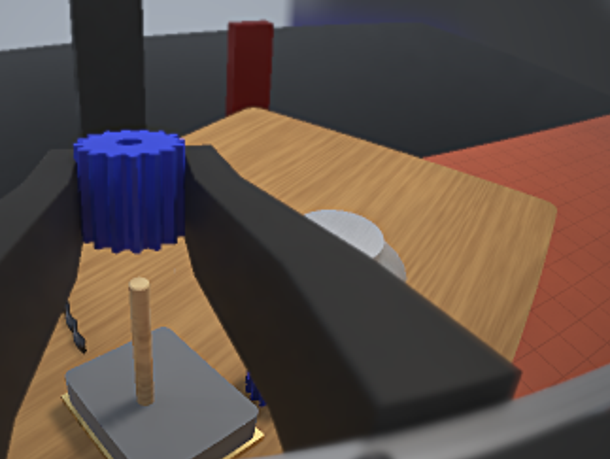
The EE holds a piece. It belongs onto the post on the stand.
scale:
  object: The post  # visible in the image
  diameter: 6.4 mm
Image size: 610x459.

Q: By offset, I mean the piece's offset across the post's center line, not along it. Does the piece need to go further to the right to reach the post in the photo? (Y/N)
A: Y
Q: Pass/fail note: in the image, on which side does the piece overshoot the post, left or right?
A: Left
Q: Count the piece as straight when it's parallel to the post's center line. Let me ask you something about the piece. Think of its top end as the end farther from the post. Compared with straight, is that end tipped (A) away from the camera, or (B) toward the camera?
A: A
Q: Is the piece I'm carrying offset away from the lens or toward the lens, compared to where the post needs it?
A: It's offset toward the lens.
